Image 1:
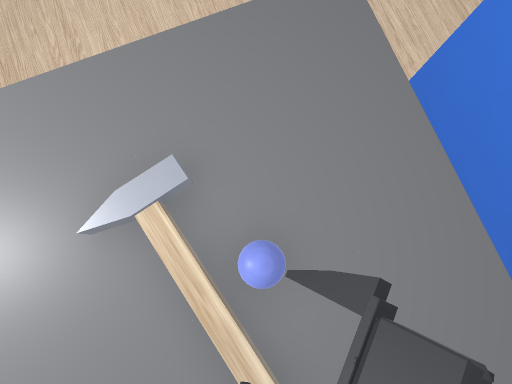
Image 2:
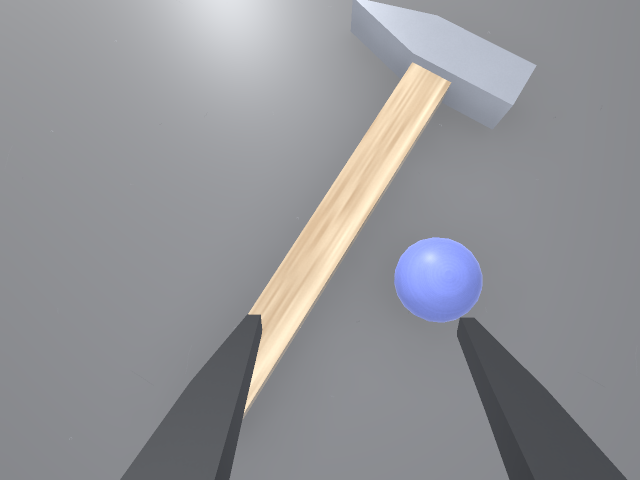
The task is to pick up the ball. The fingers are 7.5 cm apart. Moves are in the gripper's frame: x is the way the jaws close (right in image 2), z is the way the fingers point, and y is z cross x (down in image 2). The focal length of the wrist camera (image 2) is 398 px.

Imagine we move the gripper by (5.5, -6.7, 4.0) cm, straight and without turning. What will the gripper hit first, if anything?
Nothing
